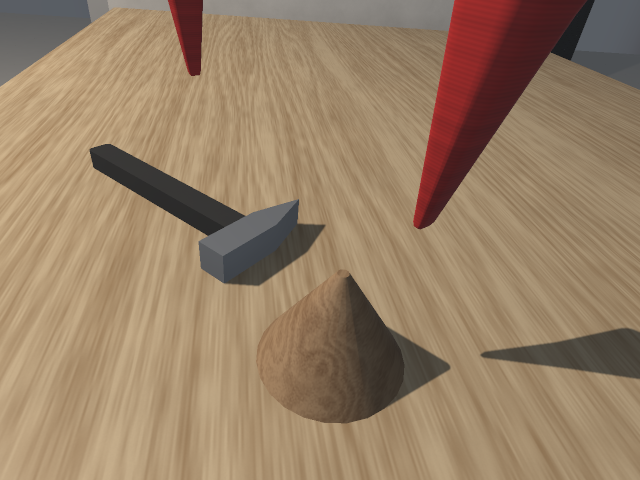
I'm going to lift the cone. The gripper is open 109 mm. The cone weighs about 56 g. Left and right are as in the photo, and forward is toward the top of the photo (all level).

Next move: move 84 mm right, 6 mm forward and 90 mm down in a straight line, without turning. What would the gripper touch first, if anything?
Nothing
